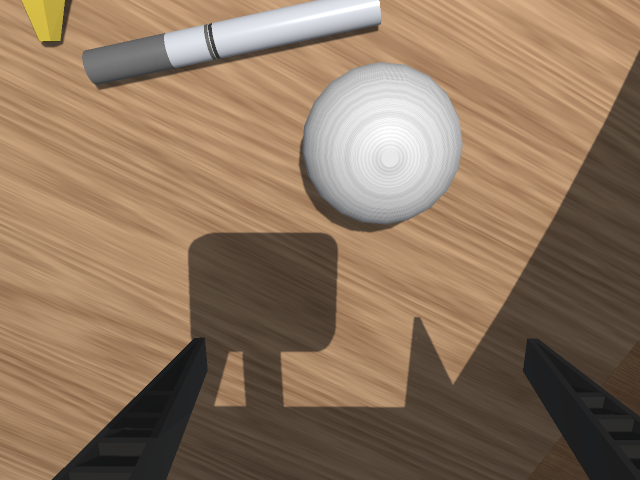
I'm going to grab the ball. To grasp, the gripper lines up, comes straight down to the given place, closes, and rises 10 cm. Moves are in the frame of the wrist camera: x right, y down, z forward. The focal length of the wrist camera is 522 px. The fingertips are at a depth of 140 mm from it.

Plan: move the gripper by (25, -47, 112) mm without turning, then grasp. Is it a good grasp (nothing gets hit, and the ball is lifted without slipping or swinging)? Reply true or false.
false
